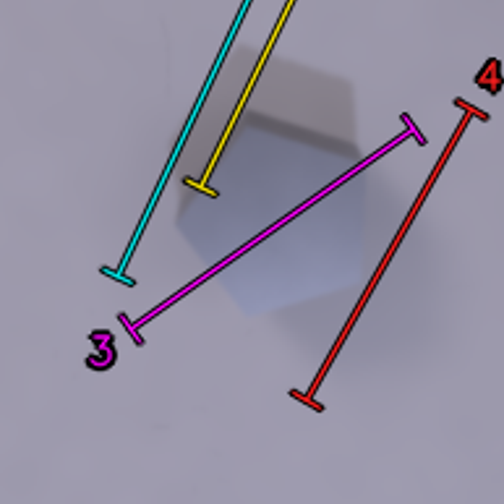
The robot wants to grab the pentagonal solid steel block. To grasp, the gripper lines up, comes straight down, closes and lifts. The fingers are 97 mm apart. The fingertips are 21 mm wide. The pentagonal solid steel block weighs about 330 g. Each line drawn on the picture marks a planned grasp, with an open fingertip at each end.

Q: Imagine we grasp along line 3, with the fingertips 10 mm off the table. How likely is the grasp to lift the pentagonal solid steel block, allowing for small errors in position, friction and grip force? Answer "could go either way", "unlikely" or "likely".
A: likely
